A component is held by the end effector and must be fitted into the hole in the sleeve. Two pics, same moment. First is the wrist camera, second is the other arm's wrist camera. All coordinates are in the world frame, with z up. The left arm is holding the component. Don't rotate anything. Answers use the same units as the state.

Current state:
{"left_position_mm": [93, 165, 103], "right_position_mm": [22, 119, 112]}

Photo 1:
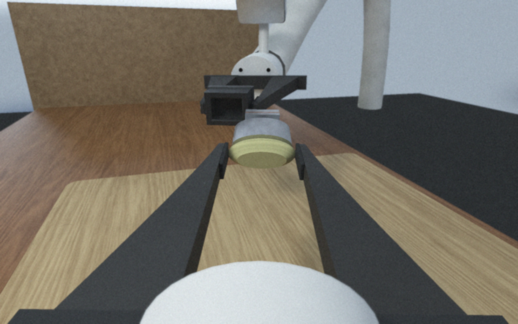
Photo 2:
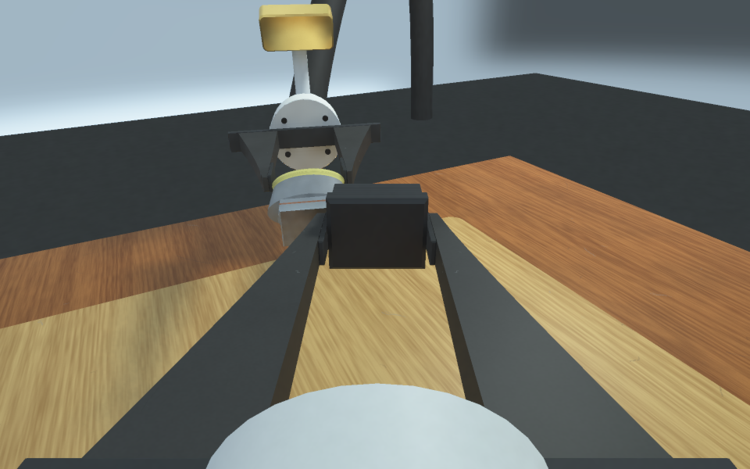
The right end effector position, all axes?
[22, 119, 112]
